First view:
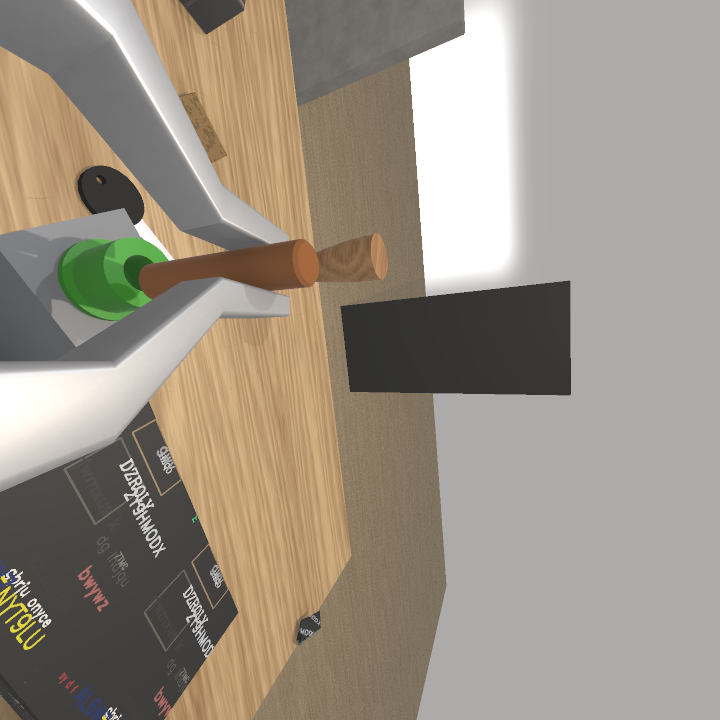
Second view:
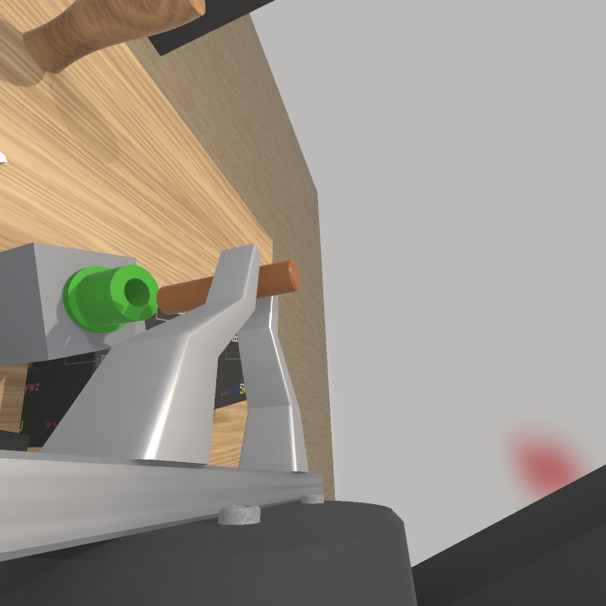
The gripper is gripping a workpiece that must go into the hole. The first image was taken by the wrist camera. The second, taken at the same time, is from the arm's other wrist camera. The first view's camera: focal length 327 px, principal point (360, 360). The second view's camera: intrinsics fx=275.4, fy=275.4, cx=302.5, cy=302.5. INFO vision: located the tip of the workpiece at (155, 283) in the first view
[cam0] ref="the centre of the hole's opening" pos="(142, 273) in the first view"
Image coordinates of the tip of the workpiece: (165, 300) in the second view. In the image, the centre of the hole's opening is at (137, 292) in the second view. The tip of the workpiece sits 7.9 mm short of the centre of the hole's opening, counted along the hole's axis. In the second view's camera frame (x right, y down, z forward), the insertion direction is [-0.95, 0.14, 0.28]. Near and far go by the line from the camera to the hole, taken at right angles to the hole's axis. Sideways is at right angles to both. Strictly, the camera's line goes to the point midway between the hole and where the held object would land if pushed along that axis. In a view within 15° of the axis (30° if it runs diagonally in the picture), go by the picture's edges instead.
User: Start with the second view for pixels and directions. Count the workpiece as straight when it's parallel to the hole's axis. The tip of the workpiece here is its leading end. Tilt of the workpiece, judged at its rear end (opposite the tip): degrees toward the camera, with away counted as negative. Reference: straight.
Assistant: -3°
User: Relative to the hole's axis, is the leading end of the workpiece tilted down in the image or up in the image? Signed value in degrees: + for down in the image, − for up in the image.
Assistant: 1
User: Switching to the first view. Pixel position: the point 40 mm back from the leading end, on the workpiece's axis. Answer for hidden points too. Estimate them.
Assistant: (302, 263)
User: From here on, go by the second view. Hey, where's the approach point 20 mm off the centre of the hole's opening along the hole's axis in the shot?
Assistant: (192, 281)
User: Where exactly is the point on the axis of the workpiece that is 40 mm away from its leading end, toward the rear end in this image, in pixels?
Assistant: (291, 276)
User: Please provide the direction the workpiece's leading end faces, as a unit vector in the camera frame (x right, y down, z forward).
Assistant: [-0.96, 0.16, 0.24]
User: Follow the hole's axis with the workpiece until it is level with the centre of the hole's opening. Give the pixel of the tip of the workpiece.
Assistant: (145, 304)
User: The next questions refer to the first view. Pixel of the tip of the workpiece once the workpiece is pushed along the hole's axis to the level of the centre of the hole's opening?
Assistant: (134, 287)
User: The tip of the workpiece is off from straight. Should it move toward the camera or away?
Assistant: away
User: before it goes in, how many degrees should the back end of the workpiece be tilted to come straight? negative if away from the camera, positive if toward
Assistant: +2°
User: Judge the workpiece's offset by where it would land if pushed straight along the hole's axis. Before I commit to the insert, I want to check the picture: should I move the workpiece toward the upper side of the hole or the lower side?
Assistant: Move it toward the upper side in the picture.
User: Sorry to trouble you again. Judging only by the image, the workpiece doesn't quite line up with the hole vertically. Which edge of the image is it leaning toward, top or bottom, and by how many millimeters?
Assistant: Bottom, 2.7 mm
